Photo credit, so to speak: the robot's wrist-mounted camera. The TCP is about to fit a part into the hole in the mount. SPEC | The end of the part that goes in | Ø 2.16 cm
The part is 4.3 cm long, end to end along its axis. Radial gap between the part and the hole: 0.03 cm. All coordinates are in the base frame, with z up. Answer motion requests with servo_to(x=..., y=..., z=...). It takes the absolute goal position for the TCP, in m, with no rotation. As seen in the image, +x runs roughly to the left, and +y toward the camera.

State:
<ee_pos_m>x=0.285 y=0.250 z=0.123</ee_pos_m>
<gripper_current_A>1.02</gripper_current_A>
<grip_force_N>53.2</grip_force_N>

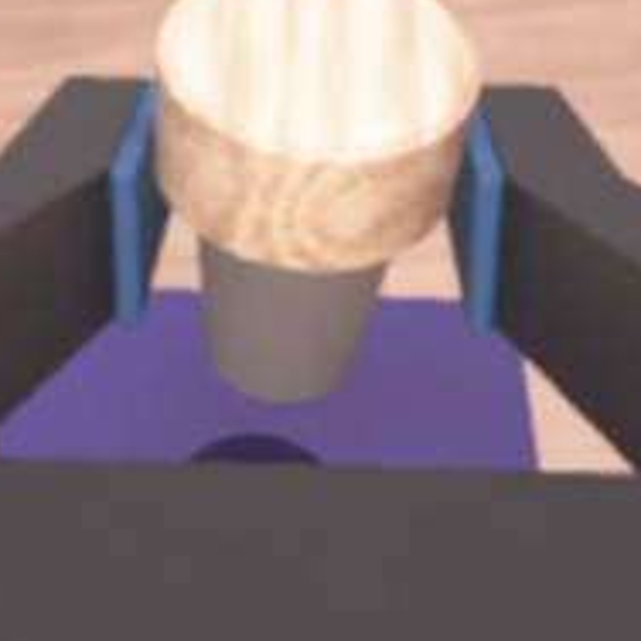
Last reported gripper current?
1.02 A
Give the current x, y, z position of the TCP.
x=0.285 y=0.250 z=0.123
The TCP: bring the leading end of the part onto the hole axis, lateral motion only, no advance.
servo_to(x=0.287, y=0.253, z=0.123)
